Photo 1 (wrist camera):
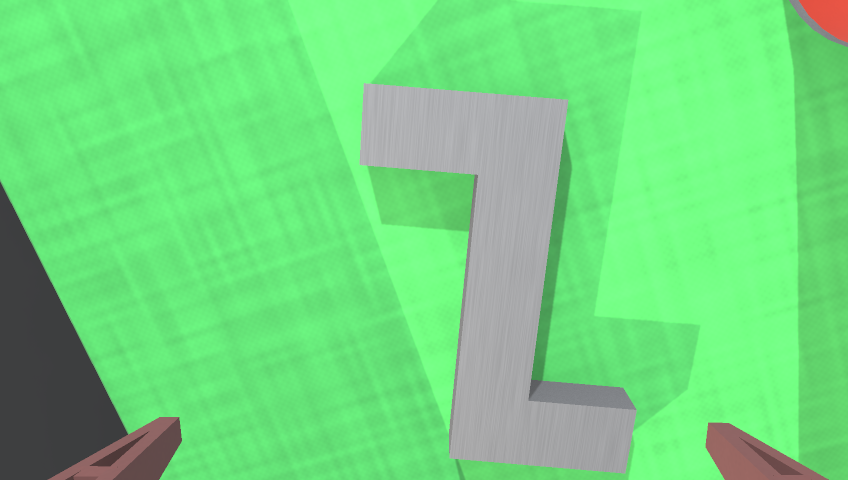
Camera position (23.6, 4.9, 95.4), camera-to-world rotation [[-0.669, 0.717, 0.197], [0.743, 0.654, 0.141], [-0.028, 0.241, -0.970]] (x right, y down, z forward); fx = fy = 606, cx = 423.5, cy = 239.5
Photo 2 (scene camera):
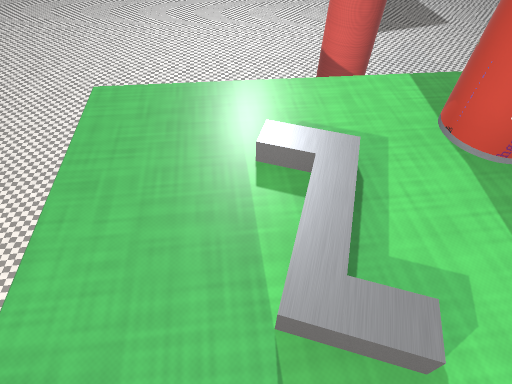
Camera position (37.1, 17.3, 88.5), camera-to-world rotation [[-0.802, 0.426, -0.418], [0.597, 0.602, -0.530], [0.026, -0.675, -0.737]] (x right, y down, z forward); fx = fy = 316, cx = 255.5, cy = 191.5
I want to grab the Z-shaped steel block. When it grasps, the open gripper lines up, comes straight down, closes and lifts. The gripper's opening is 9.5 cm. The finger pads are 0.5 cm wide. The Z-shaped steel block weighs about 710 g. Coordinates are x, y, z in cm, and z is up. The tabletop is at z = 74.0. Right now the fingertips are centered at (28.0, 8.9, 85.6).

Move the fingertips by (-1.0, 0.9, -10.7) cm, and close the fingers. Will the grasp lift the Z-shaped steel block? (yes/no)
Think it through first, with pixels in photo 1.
Open fingertips: (344, 262) and (615, 262)
Their height above the table: 0.9 cm
Way in: clear.
The fingers overlap it by 0.8 cm from their tips.
Width at the pads: 2.6 cm
Once gripped, the pads press on it head-on.
Weight: about 710 g
Center of mass: (501, 285), 0.8 cm horizontally from the middle of where it's gripped
The pads can hold that.
Answer: yes

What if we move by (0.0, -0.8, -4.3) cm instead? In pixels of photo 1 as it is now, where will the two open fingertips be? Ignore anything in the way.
(227, 317) and (611, 319)

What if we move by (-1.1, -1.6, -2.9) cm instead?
(203, 281) and (635, 283)

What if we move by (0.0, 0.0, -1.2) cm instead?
(206, 395) and (682, 400)

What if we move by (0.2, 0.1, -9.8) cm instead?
(298, 277) and (579, 278)

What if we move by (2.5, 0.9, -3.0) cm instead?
(202, 452) and (600, 456)
